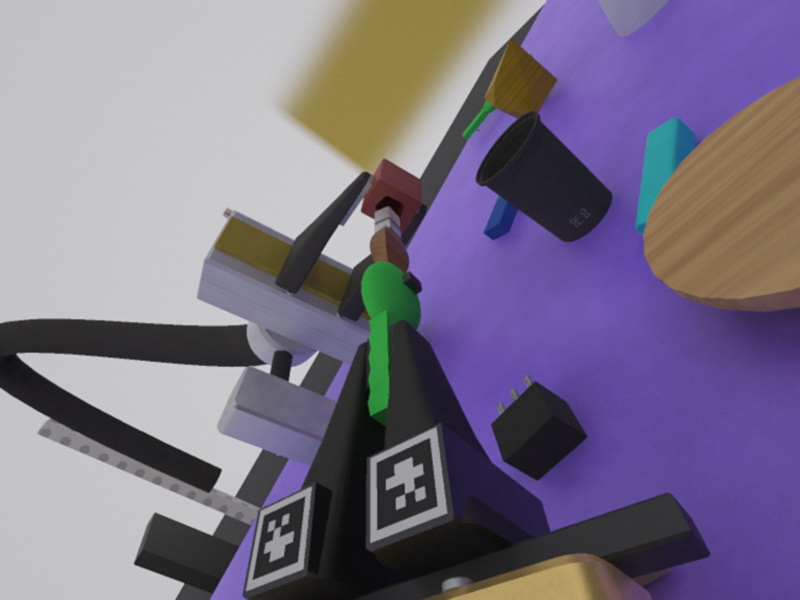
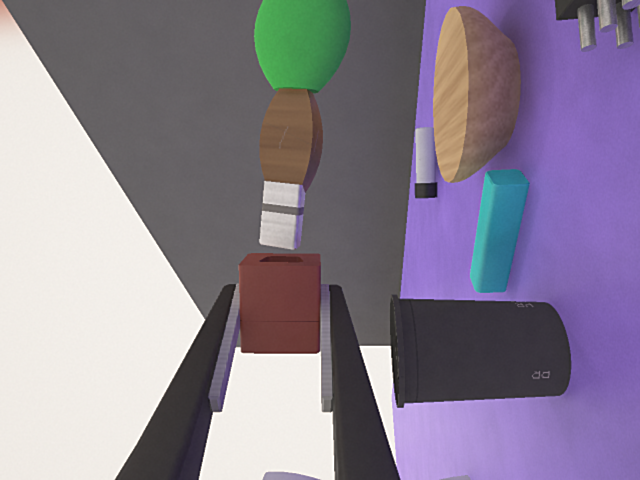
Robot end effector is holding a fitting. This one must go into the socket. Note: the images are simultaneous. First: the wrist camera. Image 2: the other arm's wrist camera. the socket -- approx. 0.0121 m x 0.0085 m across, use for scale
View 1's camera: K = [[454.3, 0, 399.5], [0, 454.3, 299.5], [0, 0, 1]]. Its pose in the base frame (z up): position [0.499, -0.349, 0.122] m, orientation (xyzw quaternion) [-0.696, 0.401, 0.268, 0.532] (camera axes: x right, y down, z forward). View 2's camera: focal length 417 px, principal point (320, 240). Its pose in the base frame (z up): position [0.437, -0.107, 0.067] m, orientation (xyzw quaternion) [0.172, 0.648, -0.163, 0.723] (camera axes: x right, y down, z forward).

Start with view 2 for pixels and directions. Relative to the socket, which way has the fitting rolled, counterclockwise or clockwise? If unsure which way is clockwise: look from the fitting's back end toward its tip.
Clockwise
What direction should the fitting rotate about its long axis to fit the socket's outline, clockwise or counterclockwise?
Counterclockwise
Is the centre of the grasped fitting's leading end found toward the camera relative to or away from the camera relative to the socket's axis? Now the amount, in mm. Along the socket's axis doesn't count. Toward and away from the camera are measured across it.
2 mm toward
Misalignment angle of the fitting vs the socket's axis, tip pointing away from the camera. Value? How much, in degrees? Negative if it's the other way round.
0
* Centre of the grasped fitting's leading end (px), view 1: (388, 216)
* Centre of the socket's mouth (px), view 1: (390, 207)
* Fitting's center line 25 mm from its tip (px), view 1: (389, 249)
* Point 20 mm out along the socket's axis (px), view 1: (387, 230)
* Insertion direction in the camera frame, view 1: [0.05, -0.62, 0.79]
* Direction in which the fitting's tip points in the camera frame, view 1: [-0.04, -0.64, 0.76]
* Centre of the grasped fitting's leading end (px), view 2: (282, 245)
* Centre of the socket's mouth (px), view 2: (282, 259)
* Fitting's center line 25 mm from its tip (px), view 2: (290, 152)
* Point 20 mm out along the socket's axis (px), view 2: (281, 186)
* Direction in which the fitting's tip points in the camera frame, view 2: [-0.10, 0.99, 0.13]
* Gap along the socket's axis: 4 mm
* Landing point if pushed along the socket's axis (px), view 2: (282, 260)
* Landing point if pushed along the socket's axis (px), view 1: (388, 212)
